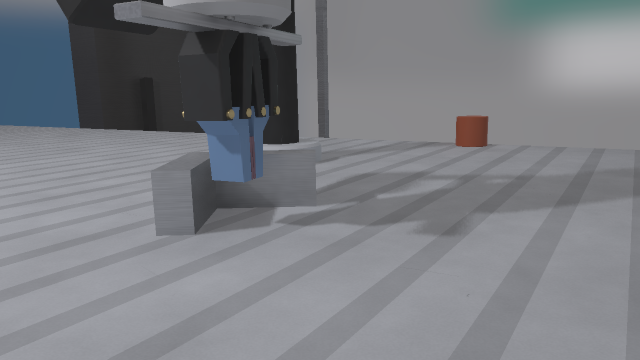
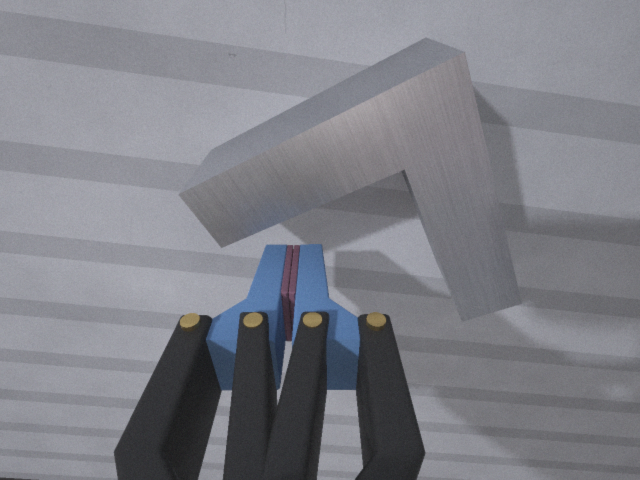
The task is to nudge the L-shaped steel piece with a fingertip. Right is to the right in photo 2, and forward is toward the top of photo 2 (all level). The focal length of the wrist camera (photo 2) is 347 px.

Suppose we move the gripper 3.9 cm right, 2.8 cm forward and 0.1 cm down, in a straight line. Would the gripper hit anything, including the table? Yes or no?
Yes

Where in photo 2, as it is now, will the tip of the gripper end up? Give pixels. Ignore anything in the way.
(421, 194)

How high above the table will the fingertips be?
2.6 cm
